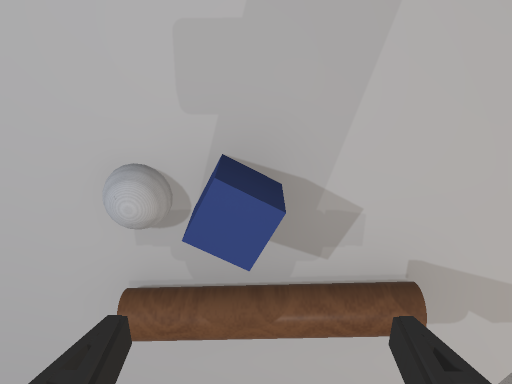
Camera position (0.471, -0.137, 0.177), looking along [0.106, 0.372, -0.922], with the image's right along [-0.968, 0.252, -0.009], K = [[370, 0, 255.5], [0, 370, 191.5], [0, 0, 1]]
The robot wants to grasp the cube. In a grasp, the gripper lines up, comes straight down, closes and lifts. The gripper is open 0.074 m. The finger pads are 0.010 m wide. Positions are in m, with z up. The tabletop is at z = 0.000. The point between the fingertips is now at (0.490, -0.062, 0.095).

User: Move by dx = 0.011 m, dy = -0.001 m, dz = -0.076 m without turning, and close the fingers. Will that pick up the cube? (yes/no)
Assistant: yes
